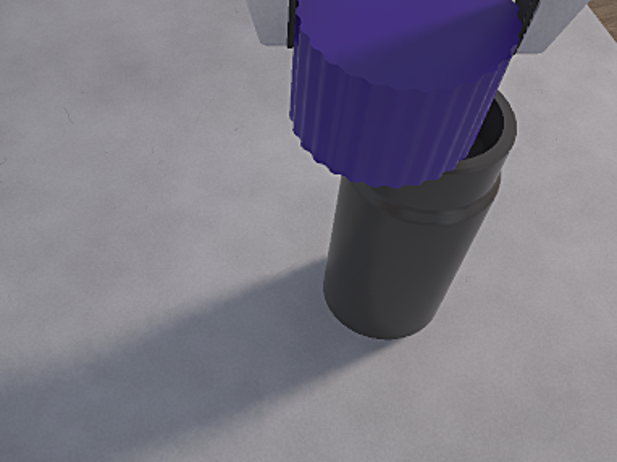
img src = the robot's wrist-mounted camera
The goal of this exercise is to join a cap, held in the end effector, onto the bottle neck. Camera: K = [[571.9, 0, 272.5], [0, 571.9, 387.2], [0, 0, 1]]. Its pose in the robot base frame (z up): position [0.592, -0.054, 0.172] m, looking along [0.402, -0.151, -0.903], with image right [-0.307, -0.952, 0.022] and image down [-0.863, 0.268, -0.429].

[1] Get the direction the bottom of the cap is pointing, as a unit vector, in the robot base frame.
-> [0.05, -0.02, -1.00]
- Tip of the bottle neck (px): (439, 113)
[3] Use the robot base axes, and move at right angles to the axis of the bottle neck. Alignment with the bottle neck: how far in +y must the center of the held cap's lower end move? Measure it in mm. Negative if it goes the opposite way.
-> -16.4
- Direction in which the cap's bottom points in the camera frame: [-0.02, 0.38, 0.92]
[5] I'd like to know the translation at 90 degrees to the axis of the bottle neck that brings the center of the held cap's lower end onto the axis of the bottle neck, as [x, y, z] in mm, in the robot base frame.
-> [0.8, -16.4, 0.0]
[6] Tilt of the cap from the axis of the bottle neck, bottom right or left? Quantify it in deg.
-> 1 deg left
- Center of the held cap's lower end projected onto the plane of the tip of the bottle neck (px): (379, 129)
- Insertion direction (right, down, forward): [-0.02, 0.43, 0.90]
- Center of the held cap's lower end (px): (382, 114)
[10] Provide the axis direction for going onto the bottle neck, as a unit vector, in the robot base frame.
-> [0.00, 0.00, -1.00]
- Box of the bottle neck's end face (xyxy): [364, 64, 515, 169]
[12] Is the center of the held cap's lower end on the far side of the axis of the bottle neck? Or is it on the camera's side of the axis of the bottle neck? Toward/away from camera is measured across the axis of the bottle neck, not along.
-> Camera's side
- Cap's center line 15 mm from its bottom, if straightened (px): (396, 53)
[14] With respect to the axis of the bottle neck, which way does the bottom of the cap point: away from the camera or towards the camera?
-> Away
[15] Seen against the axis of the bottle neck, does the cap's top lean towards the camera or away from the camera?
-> Towards
